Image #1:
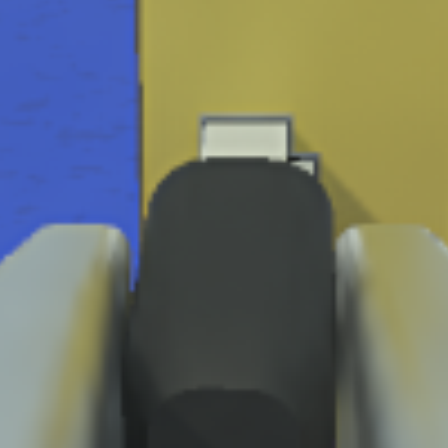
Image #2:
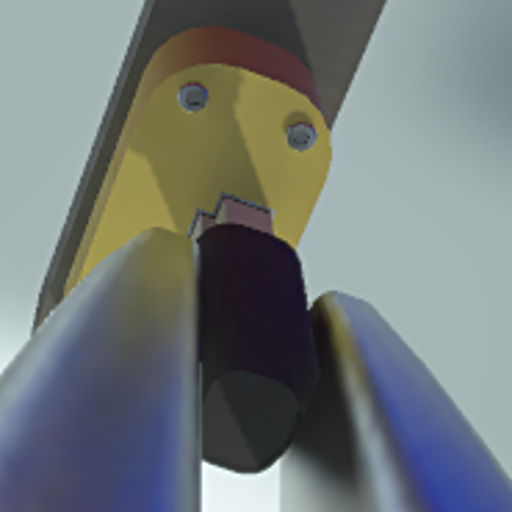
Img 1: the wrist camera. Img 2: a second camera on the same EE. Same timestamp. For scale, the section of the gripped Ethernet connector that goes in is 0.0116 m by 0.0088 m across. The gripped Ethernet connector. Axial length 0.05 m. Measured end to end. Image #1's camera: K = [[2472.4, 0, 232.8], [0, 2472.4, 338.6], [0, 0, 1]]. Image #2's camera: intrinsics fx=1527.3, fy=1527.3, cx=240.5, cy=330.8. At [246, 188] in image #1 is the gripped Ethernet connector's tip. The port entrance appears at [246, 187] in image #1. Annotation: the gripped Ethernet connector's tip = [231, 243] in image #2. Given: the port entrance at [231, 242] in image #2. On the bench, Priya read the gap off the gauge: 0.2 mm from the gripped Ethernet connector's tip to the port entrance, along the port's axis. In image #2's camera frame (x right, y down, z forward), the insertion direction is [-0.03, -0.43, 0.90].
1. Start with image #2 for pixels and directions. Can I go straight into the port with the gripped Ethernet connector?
Yes. It's lined up and straight, so slide it straight in.
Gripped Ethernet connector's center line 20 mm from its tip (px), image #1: [238, 285]
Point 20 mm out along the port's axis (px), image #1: [238, 284]
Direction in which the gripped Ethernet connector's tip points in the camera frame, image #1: [0.03, -0.42, 0.91]
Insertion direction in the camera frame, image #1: [0.03, -0.42, 0.91]
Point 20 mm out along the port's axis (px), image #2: [236, 304]
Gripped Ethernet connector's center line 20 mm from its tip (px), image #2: [236, 305]
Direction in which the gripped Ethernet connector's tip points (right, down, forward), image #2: [-0.03, -0.43, 0.90]
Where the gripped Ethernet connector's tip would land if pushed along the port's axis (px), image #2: [231, 242]
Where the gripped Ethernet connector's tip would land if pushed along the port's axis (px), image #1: [246, 187]

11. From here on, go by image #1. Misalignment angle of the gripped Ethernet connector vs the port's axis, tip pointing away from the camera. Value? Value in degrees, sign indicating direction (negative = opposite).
0
